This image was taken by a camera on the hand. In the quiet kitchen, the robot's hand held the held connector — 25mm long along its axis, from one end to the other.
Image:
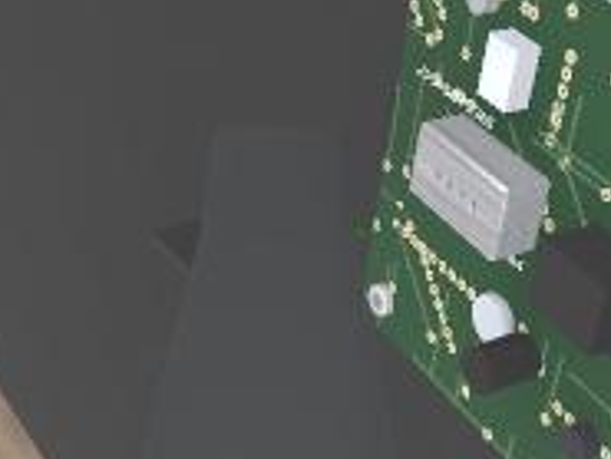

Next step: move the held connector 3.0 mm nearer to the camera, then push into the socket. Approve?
No. That move goes the wrong way. Swing the held connector's rear end 4° toward the top of the picture and 6° further from the camera, pivoting on its tip. Move the held connector 3.0 mm further from the camera. Then push it straight in.
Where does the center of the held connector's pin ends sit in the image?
(350, 213)
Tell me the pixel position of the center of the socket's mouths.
(454, 190)
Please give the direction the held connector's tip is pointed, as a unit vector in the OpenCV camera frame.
[0.78, -0.23, 0.58]
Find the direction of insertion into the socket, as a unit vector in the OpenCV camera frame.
[0.85, -0.18, 0.49]
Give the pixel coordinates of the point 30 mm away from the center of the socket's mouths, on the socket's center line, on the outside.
(249, 240)
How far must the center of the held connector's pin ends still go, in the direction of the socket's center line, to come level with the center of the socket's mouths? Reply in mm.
17.6 mm
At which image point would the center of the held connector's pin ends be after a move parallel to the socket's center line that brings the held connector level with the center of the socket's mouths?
(467, 185)
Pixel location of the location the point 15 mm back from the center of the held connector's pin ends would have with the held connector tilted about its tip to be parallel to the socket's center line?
(239, 240)
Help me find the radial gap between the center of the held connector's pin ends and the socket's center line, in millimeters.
3.0
